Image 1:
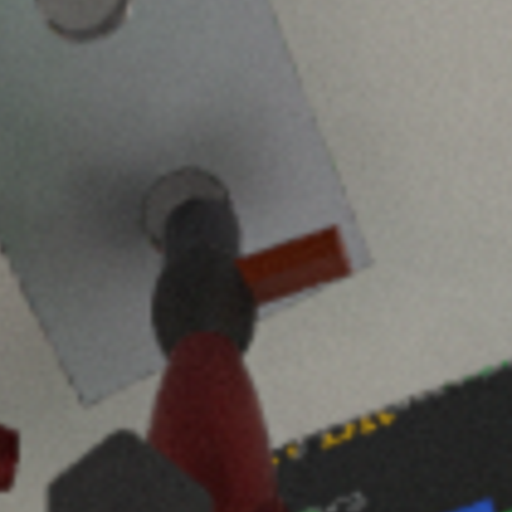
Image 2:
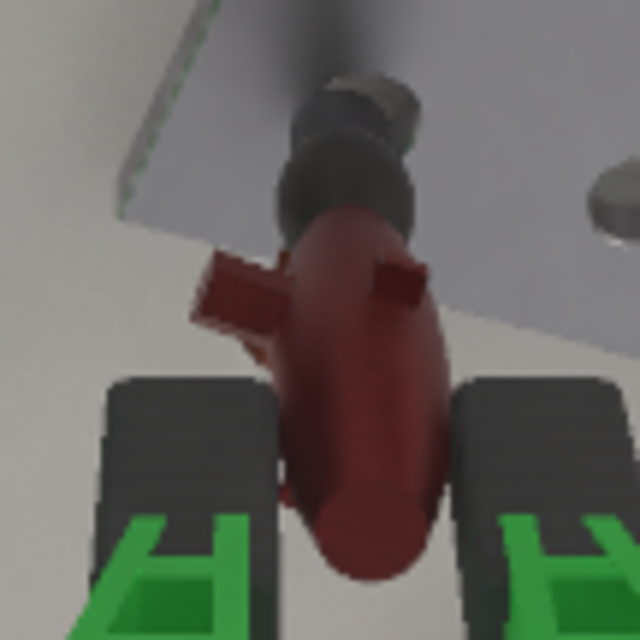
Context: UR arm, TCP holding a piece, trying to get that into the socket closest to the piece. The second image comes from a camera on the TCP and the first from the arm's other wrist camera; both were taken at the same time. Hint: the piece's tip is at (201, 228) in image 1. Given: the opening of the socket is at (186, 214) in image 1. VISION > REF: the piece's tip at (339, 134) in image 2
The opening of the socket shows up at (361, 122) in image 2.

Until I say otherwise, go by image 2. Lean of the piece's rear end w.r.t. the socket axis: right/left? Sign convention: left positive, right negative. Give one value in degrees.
0

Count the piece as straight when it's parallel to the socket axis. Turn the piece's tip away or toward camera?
toward

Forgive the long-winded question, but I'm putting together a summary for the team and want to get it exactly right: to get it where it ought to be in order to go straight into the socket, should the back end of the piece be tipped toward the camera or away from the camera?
Away
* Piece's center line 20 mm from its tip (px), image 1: (204, 347)
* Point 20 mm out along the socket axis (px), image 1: (232, 283)
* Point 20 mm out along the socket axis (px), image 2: (380, 297)
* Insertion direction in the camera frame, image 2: [-0.04, -0.63, 0.77]
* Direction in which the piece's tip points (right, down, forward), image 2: [0.00, -0.36, 0.93]
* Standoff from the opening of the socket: 1 mm
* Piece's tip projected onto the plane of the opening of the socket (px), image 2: (338, 124)
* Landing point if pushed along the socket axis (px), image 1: (199, 224)
